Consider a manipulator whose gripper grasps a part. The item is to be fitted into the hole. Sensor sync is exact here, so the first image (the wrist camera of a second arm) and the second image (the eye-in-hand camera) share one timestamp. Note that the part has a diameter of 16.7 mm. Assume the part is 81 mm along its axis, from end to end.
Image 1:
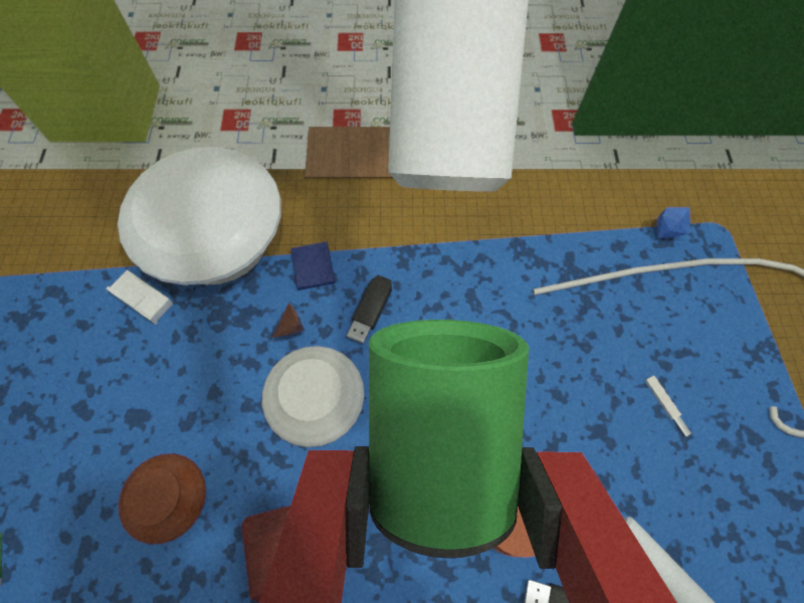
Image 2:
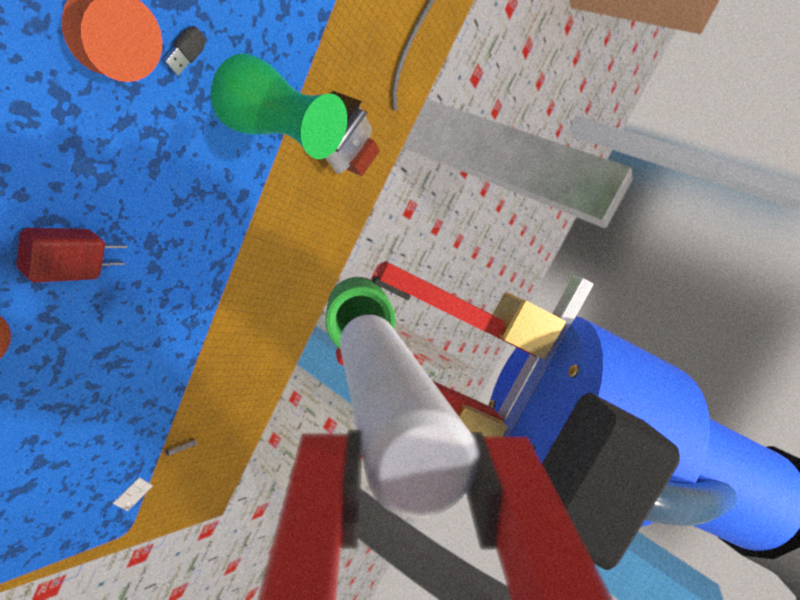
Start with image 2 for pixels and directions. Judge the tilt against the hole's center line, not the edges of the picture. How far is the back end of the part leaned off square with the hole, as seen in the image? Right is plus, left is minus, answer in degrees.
2.6°
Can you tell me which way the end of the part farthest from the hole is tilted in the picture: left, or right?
Right
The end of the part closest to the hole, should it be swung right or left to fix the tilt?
It should be swung right.
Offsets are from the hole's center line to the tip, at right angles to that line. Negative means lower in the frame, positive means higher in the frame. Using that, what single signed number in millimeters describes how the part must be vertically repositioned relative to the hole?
+1 mm
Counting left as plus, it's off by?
-1 mm
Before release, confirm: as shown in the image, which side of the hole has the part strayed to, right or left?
Right
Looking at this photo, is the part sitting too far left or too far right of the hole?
It's sitting too far right.
